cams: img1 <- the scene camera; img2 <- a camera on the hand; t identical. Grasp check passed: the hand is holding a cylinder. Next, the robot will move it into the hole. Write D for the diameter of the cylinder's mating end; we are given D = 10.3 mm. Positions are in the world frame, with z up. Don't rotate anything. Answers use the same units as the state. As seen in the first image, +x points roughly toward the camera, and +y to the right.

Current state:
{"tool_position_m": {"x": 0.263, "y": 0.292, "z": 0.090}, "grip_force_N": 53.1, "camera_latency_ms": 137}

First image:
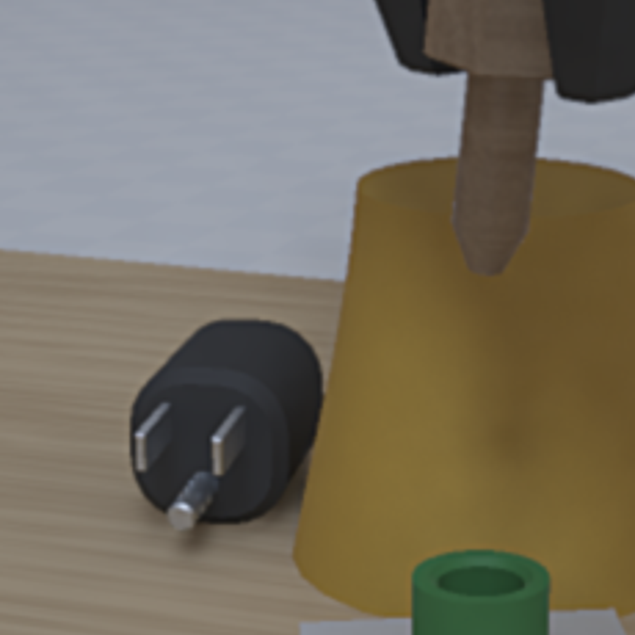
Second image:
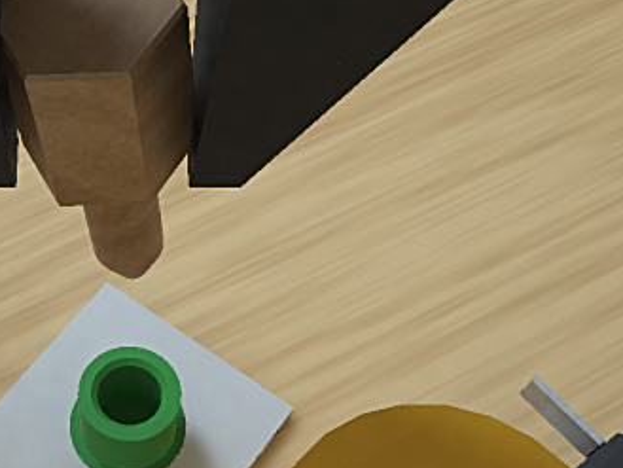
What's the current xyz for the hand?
{"x": 0.263, "y": 0.292, "z": 0.090}

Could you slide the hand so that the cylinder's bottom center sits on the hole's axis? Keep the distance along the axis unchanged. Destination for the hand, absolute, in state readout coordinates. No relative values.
{"x": 0.262, "y": 0.292, "z": 0.090}
